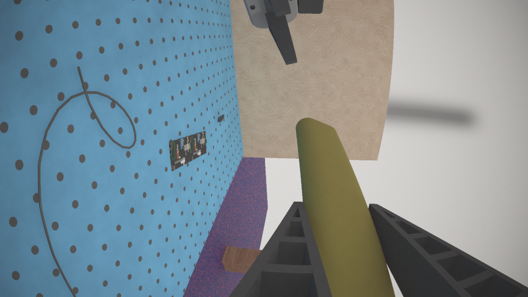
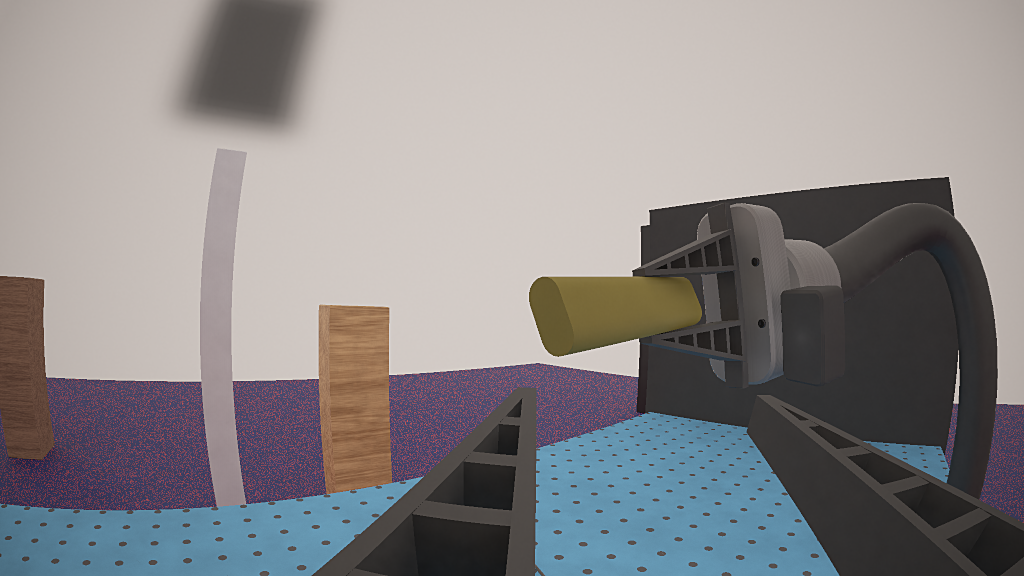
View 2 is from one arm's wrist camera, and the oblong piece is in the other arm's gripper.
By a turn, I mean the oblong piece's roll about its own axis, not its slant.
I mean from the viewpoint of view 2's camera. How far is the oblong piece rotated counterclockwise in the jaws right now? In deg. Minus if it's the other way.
18

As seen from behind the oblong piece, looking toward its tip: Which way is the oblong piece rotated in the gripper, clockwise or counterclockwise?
Clockwise
